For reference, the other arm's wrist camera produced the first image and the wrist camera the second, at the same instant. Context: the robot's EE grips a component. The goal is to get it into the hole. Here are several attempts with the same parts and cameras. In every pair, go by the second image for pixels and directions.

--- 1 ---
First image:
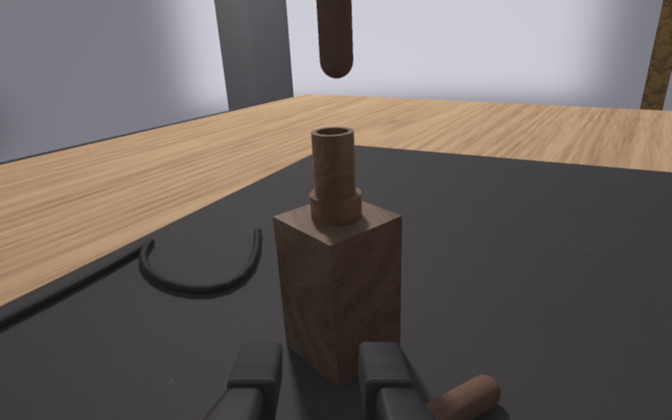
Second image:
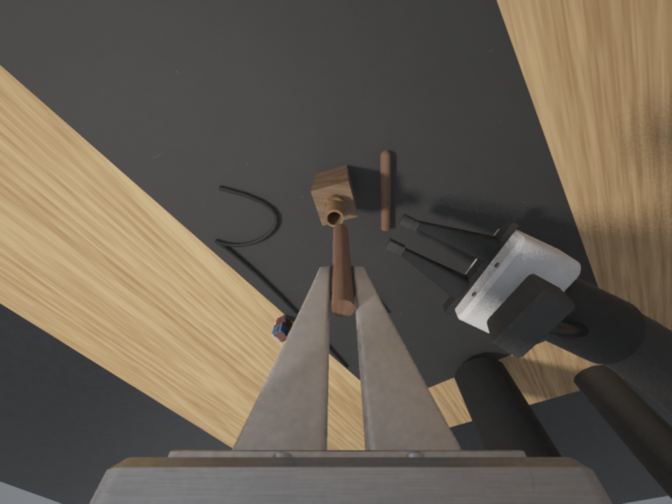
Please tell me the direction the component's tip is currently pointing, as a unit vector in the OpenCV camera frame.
[0.00, -0.51, 0.86]
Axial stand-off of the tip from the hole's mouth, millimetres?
17.8 mm

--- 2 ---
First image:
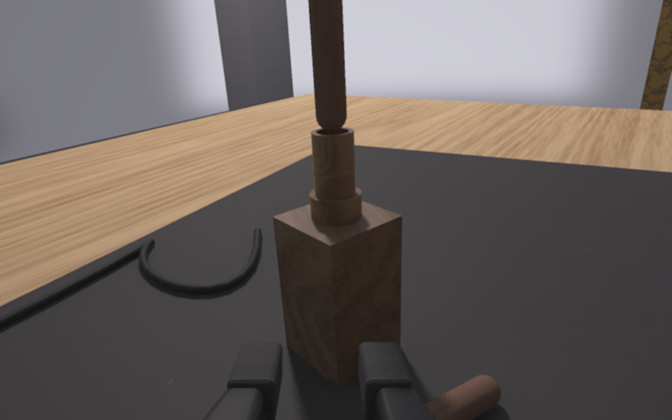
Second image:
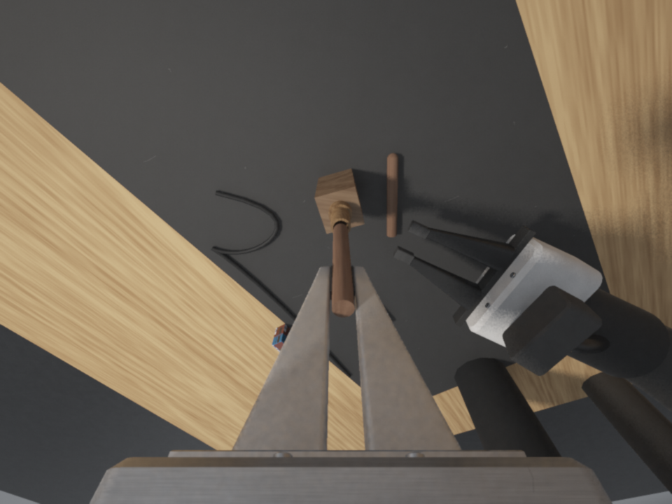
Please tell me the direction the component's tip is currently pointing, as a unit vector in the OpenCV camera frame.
[0.00, -0.51, 0.86]
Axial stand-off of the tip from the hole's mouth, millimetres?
0.2 mm

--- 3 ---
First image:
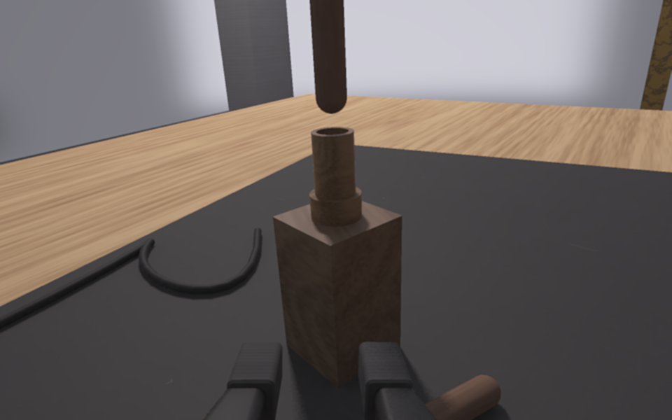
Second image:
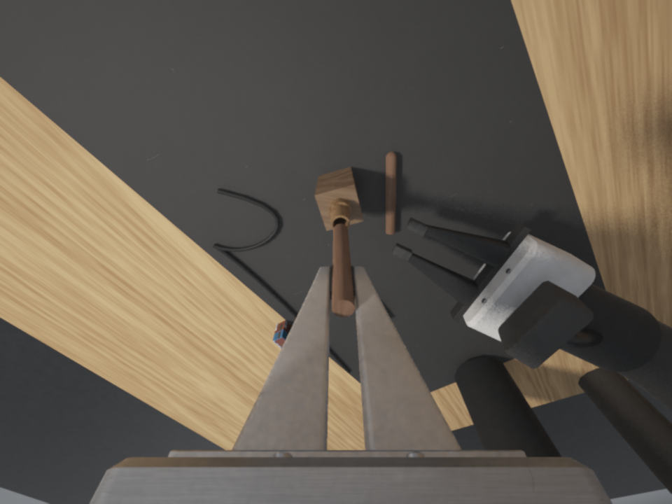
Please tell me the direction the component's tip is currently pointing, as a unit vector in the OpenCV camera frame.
[0.00, -0.51, 0.86]
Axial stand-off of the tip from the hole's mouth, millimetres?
6.0 mm
